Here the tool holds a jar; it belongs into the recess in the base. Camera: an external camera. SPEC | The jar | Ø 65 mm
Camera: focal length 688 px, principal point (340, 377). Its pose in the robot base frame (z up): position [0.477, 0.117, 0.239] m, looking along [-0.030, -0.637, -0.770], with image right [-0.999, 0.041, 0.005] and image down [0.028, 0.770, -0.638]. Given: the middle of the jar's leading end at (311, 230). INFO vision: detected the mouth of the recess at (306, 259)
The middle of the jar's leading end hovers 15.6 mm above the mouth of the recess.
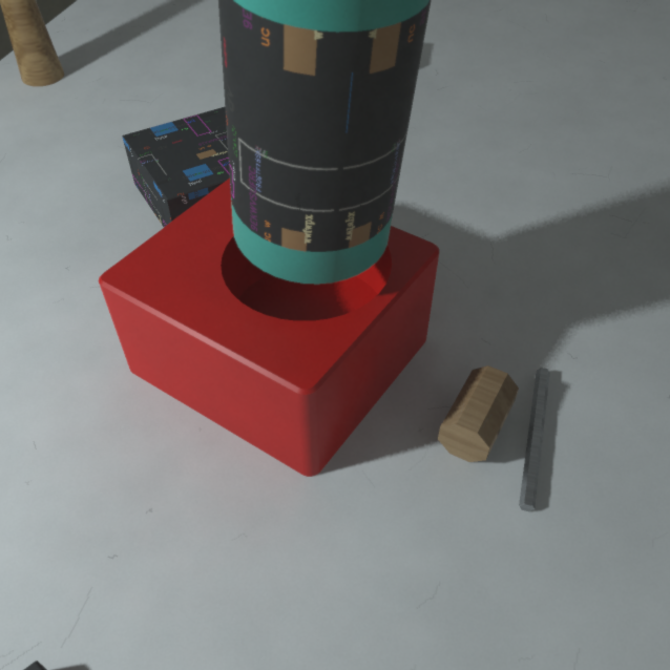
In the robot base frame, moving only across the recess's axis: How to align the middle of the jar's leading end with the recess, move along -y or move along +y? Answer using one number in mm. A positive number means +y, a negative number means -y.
0.5
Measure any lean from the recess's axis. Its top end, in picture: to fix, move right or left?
left
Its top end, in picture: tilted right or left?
right
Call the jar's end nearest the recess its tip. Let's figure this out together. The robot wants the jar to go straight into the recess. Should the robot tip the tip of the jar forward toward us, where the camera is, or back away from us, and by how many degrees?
Forward toward us, 4.1 degrees.
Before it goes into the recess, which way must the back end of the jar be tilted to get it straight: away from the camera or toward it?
The back end must be tilted 4.1° away from the camera.
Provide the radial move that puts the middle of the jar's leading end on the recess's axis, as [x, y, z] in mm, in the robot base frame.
[2.5, 0.5, 0.0]
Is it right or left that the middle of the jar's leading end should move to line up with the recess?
Left
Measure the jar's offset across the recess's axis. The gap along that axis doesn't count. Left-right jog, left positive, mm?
2.6 mm
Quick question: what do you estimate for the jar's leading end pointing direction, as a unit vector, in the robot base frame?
[0.07, -0.07, -1.00]
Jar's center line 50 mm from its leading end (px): (317, 126)
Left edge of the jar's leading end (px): (238, 228)
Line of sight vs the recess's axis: 49.3°
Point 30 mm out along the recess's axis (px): (304, 202)
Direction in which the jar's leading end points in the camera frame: [-0.08, 0.58, 0.81]
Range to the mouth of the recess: 30.5 cm
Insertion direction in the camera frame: [-0.01, 0.64, 0.77]
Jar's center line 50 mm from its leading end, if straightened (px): (307, 120)
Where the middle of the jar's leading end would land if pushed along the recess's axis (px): (312, 258)
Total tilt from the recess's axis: 5.7°
